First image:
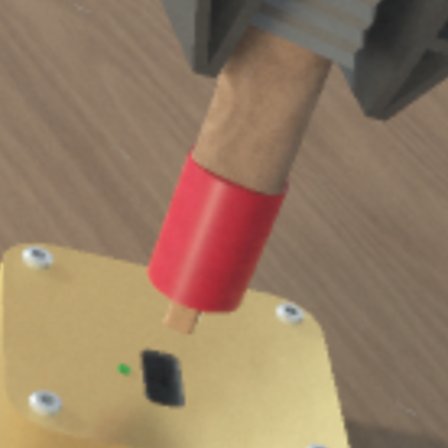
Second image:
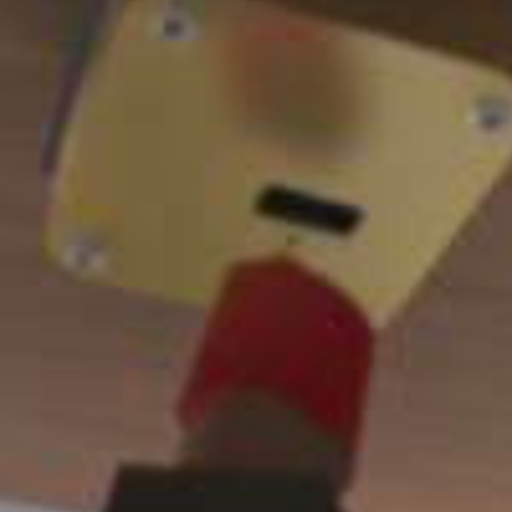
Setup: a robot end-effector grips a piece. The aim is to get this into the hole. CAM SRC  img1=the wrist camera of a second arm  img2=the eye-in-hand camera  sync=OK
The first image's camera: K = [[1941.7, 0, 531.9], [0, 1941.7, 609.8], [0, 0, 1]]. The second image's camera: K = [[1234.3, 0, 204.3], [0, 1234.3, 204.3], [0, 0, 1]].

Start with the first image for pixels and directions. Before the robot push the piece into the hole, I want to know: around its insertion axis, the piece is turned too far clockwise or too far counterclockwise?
Too far clockwise

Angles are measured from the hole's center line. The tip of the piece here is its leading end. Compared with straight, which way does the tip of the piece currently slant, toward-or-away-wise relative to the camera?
Toward the camera

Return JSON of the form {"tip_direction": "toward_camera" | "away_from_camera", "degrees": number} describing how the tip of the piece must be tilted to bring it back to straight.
{"tip_direction": "away_from_camera", "degrees": 12.3}

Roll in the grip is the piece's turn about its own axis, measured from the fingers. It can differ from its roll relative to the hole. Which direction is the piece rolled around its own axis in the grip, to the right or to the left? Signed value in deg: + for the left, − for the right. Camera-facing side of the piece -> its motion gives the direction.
+29.8

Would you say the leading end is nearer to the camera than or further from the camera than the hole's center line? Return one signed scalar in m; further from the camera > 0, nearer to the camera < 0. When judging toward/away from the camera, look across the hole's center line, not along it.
0.0000

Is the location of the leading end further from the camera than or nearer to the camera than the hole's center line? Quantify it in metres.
0.0000 m

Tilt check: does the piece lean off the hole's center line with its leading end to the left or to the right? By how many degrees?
left, 1.2 degrees

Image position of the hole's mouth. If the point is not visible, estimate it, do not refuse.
[162, 378]

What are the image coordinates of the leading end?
[182, 318]

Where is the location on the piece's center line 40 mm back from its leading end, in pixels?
[280, 60]

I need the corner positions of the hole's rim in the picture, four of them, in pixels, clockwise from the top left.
[143, 350], [175, 357], [182, 407], [149, 400]

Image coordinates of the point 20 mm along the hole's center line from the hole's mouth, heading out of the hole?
[201, 268]

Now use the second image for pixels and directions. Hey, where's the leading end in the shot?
[306, 283]

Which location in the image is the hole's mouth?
[309, 211]

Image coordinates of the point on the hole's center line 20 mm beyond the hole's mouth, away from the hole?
[306, 347]

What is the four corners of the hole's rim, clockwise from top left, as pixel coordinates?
[268, 185], [364, 211], [348, 236], [254, 211]

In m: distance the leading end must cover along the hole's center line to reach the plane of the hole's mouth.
0.0110 m

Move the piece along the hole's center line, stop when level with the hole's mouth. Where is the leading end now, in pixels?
[307, 212]

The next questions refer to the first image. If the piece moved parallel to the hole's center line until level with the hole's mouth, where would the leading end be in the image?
[161, 377]
